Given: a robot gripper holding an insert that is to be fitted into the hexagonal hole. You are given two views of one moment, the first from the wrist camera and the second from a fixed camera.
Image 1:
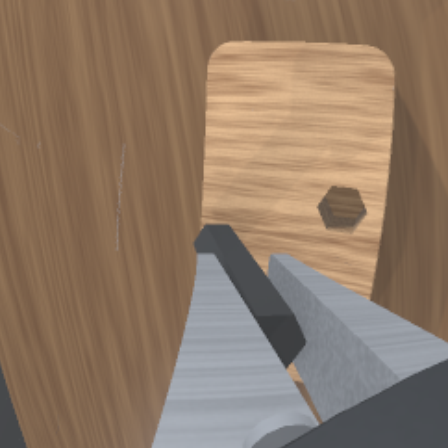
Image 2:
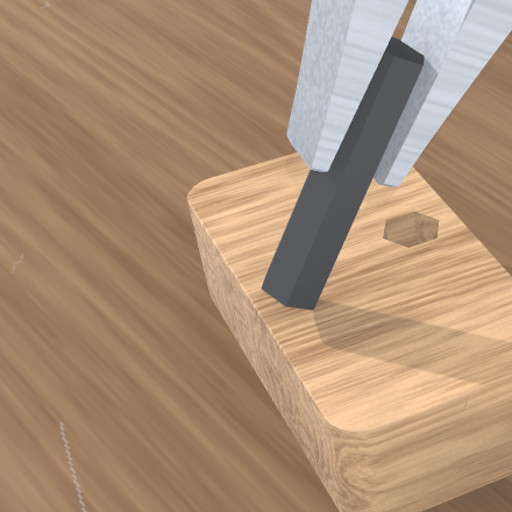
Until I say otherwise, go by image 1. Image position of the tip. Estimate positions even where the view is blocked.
(215, 243)
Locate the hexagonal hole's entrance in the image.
(342, 209)
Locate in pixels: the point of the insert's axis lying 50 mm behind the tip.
(257, 318)
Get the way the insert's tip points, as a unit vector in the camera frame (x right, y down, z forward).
[-0.03, -0.25, 0.97]
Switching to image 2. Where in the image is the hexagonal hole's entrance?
(411, 229)
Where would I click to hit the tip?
(289, 292)
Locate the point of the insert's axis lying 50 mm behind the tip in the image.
(375, 95)
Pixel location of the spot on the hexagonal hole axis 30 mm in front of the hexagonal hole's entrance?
(401, 122)
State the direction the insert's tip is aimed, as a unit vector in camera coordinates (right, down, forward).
[-0.44, 0.78, 0.45]
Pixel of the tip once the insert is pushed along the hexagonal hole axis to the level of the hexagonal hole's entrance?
(292, 309)
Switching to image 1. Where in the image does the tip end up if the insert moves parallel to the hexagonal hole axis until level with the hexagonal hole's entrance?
(220, 239)
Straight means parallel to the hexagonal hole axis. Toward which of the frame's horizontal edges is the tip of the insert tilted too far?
Toward the top edge
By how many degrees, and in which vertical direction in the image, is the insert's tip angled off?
2° up
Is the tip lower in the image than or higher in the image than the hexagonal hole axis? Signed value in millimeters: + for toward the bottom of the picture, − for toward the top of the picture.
13.6
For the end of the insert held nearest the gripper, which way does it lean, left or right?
right
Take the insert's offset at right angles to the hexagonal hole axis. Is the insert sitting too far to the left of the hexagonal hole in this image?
Yes
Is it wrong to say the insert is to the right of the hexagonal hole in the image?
Yes
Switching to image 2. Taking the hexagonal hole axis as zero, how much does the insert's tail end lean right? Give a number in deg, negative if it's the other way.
29
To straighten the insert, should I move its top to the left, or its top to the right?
Top to the left
